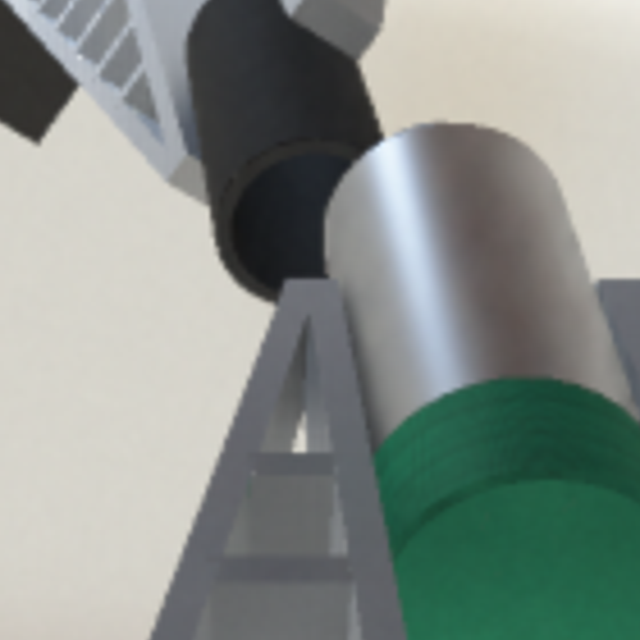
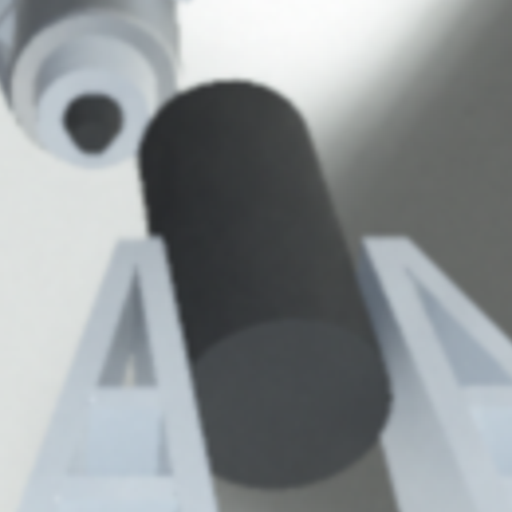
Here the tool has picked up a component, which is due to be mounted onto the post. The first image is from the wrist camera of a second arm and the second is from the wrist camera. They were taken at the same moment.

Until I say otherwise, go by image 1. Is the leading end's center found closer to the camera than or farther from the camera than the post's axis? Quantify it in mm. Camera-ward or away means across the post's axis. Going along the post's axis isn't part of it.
Farther, 8.6 mm
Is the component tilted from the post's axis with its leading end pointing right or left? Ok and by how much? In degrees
Right, 3.1 degrees
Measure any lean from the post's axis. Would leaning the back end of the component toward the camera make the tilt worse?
No
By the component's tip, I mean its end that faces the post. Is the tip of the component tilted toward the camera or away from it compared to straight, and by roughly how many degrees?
Toward the camera, 3.0°
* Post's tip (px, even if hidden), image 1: (427, 161)
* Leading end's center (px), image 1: (310, 226)
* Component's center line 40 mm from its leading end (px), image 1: (271, 71)
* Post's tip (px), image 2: (92, 139)
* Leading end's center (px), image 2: (223, 154)
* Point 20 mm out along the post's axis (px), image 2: (89, 229)
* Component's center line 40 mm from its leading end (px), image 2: (273, 364)
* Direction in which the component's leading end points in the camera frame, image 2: [0.01, -0.58, 0.82]
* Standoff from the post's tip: 6.4 mm
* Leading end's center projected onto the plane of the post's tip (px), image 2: (221, 127)
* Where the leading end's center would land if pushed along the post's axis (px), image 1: (315, 259)
